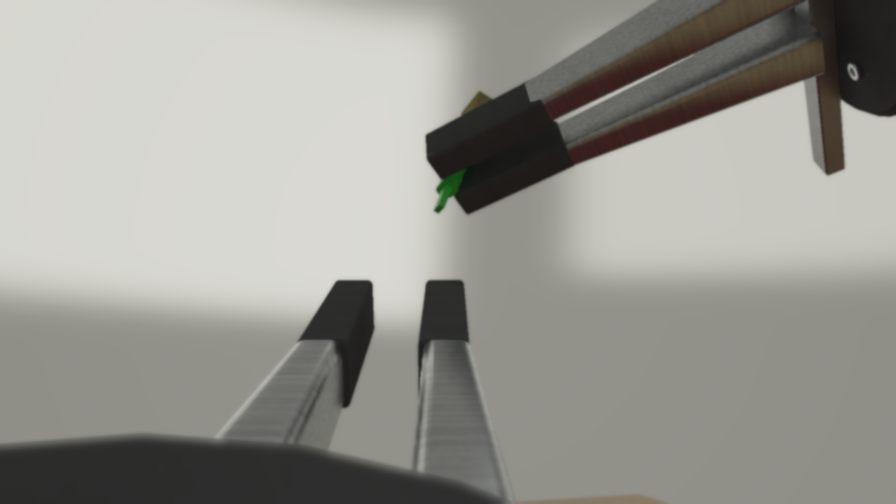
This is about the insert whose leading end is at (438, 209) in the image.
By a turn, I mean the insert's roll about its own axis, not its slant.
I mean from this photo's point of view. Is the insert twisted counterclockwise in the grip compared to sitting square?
Yes
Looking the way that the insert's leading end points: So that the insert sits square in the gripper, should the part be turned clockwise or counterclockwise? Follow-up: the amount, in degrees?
31.6° counterclockwise
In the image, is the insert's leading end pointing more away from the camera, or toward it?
Toward
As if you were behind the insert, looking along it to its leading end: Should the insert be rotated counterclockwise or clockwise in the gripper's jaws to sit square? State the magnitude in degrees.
31.6° counterclockwise
